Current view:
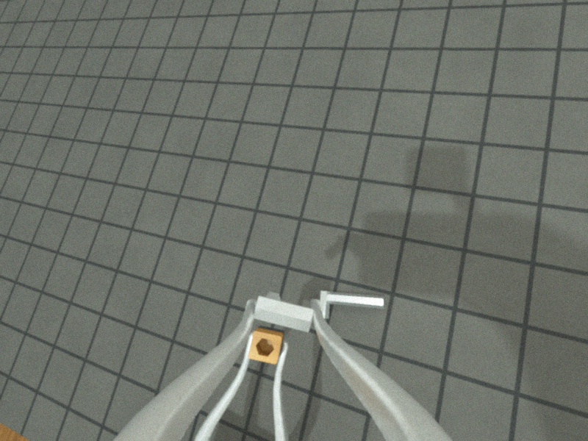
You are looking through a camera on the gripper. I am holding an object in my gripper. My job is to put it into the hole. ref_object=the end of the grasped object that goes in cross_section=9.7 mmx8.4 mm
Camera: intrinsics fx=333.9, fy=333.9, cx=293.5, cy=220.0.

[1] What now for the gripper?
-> Tilt the object's tail end 4° to the left, pivoting on its leading end. Roll it 3° anticlockwise, as seen from its tail end. Move the object 4 mm to the left and 24 mm toward the bottom of the picture. Then guide it straight in.
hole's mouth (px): (264, 347)
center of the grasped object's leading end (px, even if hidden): (272, 300)
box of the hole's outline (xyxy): [256, 338, 273, 356]
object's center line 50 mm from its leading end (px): (268, 310)
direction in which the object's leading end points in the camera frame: [-0.03, 0.16, 0.99]
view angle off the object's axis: 4°
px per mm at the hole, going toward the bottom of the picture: 2.0
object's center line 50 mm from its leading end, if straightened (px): (258, 308)
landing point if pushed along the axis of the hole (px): (273, 299)
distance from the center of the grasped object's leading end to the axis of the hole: 25 mm
